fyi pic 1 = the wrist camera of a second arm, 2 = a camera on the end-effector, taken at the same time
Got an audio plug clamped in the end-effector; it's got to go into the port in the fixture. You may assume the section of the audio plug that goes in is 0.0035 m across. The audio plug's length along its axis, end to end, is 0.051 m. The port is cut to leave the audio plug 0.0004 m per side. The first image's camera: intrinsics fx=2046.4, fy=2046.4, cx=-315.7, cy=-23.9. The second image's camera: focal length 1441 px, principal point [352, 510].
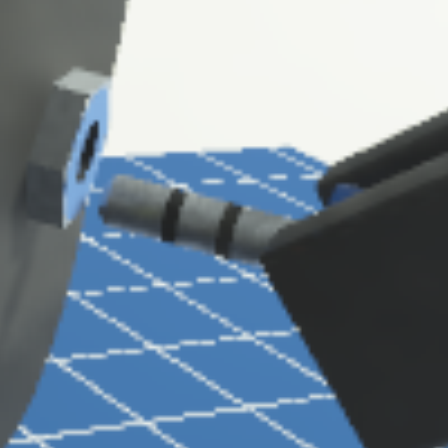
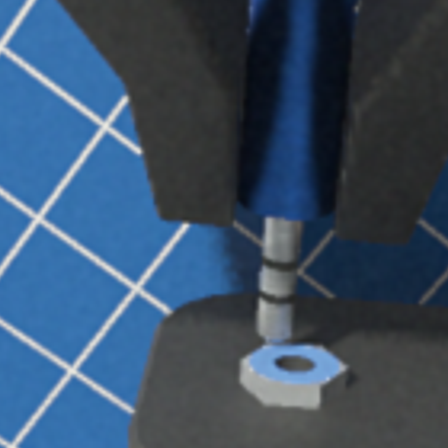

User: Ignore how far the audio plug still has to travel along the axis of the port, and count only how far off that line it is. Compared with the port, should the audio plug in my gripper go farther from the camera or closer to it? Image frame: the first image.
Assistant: It should go closer to the camera.

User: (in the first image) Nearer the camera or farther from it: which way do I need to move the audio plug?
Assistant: Nearer the camera.

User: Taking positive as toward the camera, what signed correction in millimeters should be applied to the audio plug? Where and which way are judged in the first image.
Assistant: +3 mm

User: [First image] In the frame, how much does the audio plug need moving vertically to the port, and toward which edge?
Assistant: 2 mm, toward the top edge

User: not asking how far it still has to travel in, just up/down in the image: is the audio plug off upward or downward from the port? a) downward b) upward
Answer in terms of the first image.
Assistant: a
